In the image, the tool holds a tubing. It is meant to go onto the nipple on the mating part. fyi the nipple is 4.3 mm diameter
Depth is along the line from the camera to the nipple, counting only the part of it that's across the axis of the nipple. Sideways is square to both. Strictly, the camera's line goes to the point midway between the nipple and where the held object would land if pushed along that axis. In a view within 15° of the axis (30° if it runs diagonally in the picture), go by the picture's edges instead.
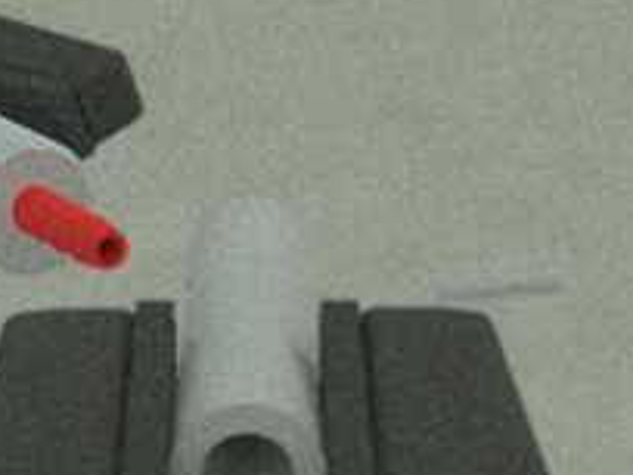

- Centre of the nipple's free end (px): (109, 250)
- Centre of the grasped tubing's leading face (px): (247, 250)
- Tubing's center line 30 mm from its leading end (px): (247, 411)
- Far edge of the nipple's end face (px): (125, 258)
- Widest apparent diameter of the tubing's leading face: 114 px
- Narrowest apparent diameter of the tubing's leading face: 109 px
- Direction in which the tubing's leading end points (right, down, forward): [0.03, -0.35, 0.94]
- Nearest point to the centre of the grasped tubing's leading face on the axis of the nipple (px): (263, 333)
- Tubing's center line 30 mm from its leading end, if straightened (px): (520, 382)
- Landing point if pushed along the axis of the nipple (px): (92, 176)

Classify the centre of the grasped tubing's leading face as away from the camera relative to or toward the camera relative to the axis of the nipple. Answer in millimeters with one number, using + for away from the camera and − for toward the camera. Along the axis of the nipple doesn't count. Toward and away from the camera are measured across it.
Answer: -4.3

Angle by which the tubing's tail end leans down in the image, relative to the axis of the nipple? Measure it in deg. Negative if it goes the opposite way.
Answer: 16

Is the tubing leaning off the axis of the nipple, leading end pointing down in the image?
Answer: No

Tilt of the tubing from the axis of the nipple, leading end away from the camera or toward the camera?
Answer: Away

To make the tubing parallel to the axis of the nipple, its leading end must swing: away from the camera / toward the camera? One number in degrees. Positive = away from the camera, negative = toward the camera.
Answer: -26
